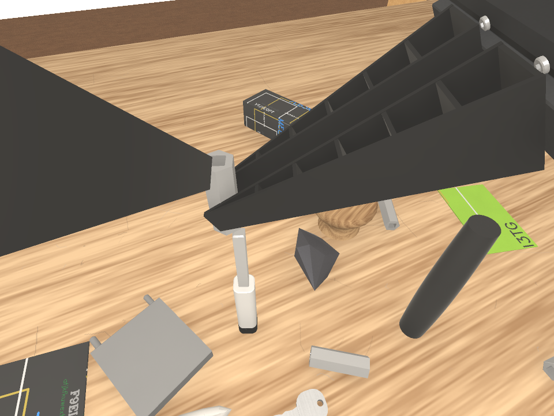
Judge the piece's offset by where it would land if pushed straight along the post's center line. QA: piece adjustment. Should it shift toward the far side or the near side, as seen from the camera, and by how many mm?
Far side, 2 mm
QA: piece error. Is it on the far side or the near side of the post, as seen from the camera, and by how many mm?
Near side, 2 mm
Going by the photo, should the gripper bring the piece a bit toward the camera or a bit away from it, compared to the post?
A bit away from the camera, 2 mm.
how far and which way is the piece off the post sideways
5 mm left
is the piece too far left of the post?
yes
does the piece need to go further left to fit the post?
no
